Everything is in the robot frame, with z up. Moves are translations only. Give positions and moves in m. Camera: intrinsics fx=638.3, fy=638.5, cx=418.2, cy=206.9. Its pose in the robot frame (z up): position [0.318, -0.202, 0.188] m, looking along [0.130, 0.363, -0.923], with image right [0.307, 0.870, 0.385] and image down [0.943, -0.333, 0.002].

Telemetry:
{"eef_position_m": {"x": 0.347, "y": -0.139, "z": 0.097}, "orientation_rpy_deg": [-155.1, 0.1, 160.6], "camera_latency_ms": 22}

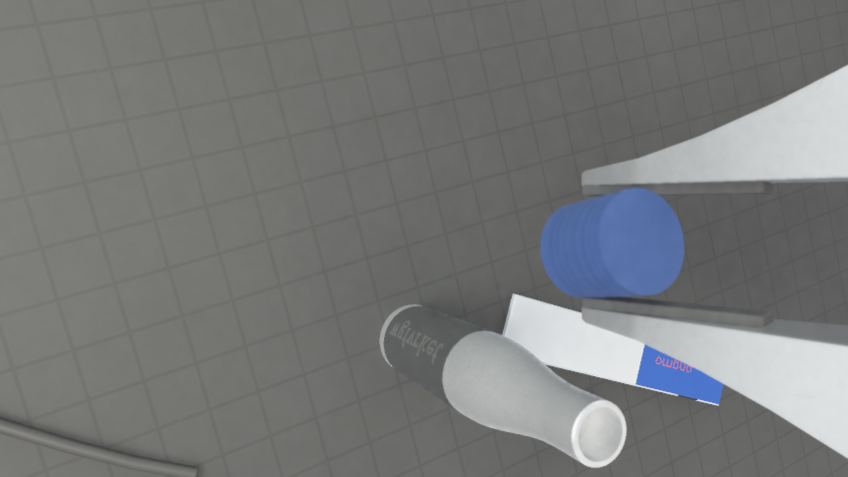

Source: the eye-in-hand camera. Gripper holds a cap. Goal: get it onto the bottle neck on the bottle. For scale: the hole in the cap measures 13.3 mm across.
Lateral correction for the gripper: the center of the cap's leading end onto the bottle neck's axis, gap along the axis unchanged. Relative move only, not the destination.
{"x": 0.035, "y": -0.005, "z": 0.000}
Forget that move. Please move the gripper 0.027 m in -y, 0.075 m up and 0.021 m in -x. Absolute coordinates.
{"x": 0.326, "y": -0.166, "z": 0.172}
